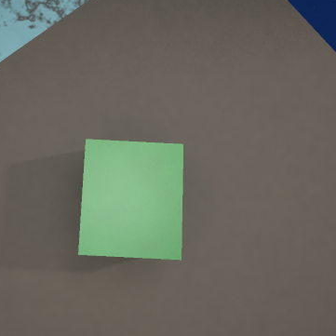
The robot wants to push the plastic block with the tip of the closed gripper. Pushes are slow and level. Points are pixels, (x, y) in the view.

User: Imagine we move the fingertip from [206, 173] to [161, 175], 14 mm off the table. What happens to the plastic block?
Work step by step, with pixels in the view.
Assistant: In the view, it goes mostly left.
The center of mass is at [130, 198].
The push's line passes above the center of mass.
Pushing left, above the center of mass, turns it counterclockwise.
Answer: It slides, and turns counterclockwise by about 10° (seen from above).
